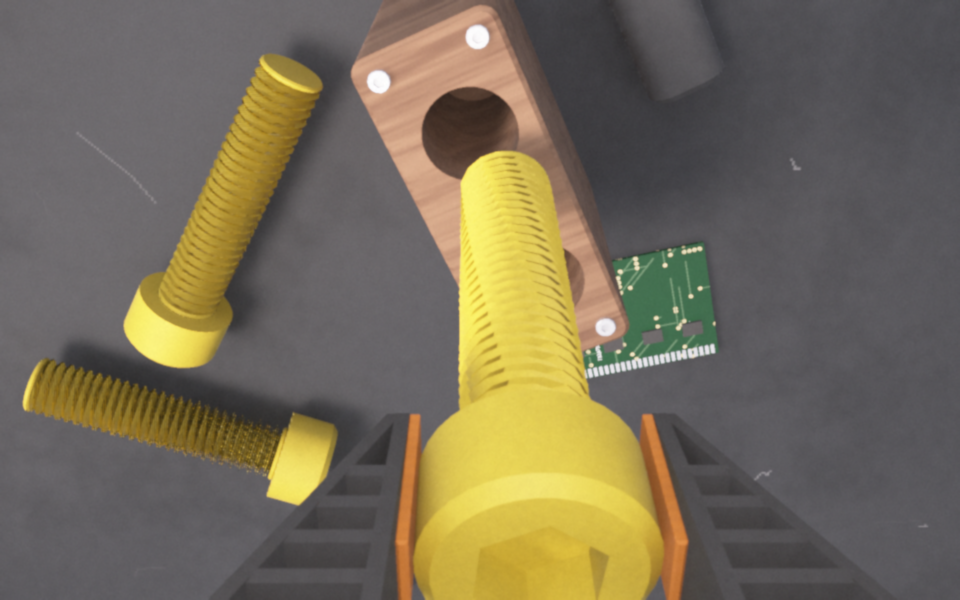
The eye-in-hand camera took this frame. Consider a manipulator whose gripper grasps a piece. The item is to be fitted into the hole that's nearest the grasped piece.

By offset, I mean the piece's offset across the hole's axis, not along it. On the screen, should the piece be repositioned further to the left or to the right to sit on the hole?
It should be repositioned further to the left.

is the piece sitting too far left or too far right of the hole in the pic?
too far right

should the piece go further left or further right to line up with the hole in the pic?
further left

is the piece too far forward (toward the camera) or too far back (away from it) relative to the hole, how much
too far back, 10 mm

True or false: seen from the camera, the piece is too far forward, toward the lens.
False

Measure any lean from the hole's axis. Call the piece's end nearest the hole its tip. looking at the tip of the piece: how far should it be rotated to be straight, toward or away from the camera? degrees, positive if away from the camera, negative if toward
+5°

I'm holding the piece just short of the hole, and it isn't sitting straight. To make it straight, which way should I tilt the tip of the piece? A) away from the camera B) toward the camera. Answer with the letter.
A

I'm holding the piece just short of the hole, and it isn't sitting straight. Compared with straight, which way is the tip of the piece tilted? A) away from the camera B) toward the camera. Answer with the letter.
B
